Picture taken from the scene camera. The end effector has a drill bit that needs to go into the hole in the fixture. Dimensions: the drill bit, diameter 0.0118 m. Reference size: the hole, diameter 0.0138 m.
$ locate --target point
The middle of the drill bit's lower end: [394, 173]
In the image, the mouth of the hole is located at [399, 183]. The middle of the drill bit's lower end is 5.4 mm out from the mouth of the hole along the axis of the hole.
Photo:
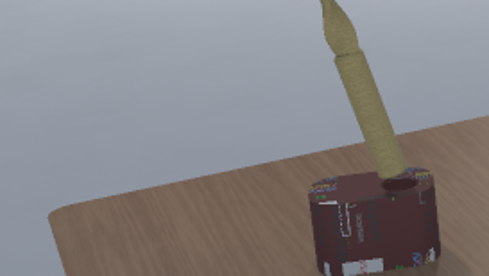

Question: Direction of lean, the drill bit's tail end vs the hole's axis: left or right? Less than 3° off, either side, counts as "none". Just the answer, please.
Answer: Left
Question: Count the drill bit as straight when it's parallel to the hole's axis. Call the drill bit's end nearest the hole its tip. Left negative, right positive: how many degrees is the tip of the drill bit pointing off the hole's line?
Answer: 14°
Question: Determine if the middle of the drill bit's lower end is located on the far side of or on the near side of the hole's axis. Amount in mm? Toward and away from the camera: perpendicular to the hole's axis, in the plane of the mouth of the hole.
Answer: Near side, 3 mm
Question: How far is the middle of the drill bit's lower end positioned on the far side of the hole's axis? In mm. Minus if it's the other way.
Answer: -3
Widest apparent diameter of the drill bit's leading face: 24 px
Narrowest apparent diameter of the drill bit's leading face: 7 px
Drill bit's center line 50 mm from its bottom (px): [349, 59]
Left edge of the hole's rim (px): [382, 185]
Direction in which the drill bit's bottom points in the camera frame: [0.31, 0.91, 0.26]
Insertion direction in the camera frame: [0.07, 0.96, 0.27]
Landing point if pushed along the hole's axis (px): [395, 186]
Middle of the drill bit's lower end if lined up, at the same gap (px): [398, 170]
